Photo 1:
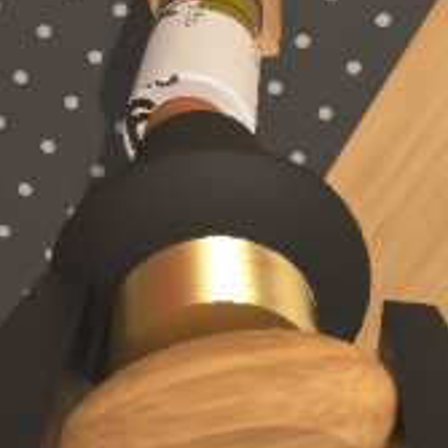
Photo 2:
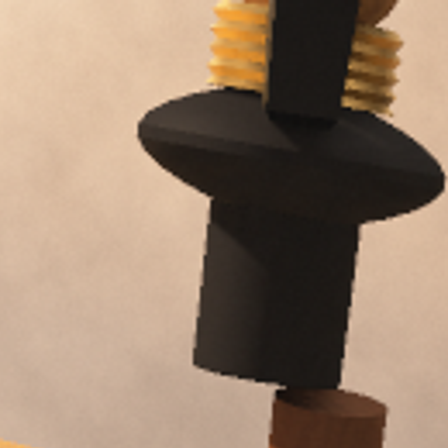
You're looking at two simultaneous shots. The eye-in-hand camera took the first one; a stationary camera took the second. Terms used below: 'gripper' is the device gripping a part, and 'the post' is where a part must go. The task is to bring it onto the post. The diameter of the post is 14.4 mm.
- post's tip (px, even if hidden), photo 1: (174, 212)
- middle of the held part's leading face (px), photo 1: (198, 168)
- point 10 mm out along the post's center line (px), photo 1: (166, 252)
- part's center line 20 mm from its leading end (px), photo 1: (206, 255)
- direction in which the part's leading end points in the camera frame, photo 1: [-0.06, -0.34, 0.94]
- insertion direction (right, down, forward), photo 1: [0.07, -0.30, 0.95]
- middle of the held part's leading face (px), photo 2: (266, 376)
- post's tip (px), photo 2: (331, 401)
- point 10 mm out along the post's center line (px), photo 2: (340, 321)
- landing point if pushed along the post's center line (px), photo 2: (265, 387)
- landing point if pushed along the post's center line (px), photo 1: (199, 163)
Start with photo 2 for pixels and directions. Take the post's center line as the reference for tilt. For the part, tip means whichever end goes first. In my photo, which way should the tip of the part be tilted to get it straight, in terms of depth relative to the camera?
Away from the camera
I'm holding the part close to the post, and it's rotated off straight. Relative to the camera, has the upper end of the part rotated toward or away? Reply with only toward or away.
away
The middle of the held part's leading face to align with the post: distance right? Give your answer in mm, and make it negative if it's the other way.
8.4
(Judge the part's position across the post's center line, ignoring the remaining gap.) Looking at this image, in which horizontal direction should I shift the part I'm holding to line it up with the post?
To the right.
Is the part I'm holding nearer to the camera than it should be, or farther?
It's farther than it should be.
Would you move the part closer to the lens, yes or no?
Yes
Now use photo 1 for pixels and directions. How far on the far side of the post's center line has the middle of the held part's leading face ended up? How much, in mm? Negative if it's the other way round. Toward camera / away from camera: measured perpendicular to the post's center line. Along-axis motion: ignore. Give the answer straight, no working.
-8.4
